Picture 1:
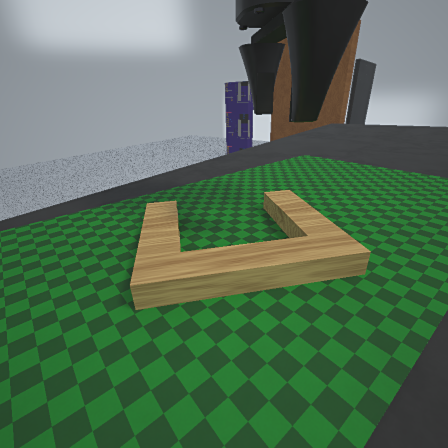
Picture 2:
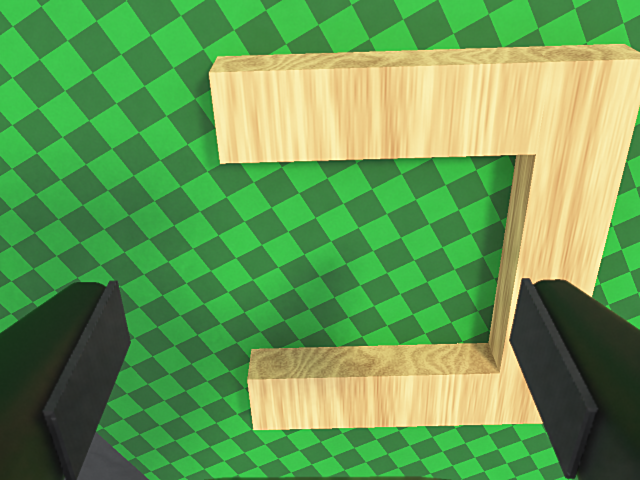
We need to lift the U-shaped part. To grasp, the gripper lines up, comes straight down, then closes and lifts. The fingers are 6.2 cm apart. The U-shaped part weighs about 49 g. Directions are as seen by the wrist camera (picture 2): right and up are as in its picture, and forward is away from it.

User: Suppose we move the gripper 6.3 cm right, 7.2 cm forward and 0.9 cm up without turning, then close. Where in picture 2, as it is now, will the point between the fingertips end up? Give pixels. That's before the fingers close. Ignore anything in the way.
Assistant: (545, 247)

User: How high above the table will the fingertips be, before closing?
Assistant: 0.6 cm

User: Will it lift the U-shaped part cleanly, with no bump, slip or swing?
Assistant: Yes.
